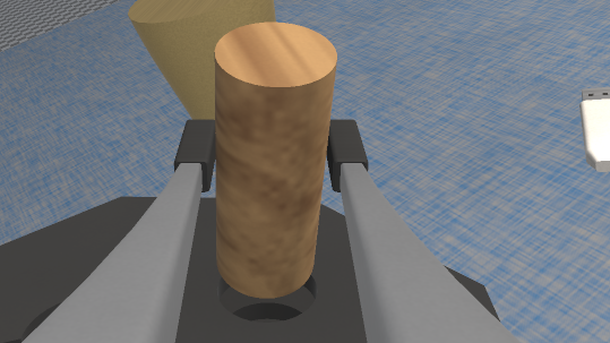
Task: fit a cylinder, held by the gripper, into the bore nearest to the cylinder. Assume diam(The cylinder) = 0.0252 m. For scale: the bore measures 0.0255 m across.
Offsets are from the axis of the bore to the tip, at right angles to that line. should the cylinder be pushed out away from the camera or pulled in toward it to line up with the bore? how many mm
pulled in toward the camera, 4.3 mm
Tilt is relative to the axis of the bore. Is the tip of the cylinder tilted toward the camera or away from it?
away
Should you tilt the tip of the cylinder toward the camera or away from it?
toward
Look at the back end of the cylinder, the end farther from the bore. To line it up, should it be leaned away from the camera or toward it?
Away
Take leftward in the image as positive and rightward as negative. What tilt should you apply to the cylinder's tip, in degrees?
-2°
